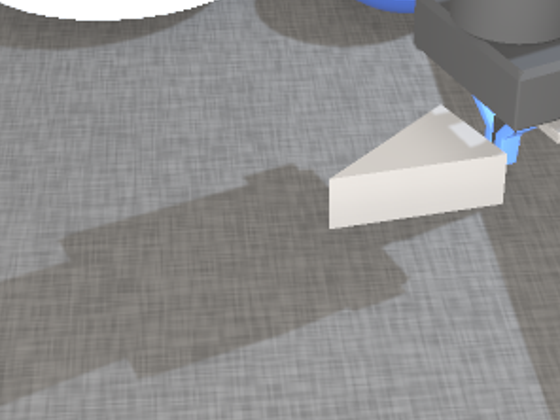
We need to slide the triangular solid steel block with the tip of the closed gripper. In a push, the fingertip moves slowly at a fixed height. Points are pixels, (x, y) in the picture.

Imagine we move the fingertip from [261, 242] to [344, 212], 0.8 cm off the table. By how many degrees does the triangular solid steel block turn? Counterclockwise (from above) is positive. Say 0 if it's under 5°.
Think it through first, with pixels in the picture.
In the picture, it goes mostly right.
The center of mass is at [425, 169]. Projected to the push's height, it's at [424, 182].
The push's line passes through the center of mass.
Pushing right, through the center of mass, slides it with almost no turn.
Answer: 0
